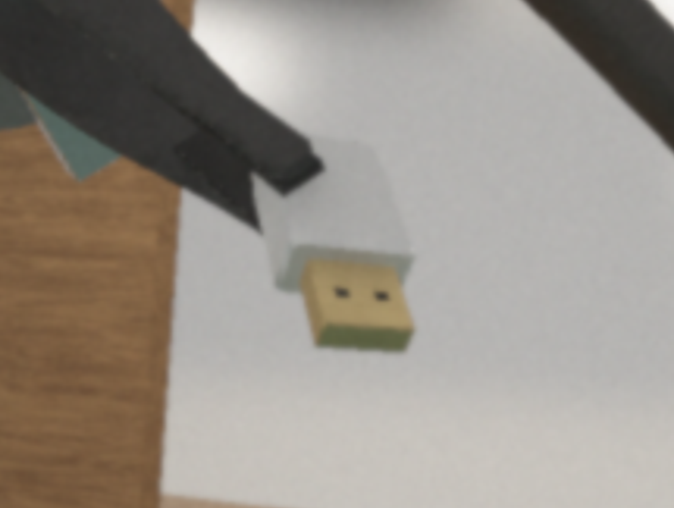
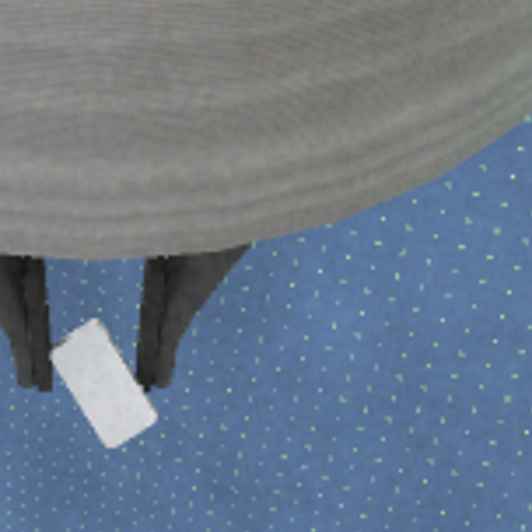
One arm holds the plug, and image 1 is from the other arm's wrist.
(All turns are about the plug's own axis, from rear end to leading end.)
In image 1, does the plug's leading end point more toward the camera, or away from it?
Toward
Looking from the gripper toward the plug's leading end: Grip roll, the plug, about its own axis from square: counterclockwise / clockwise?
Counterclockwise
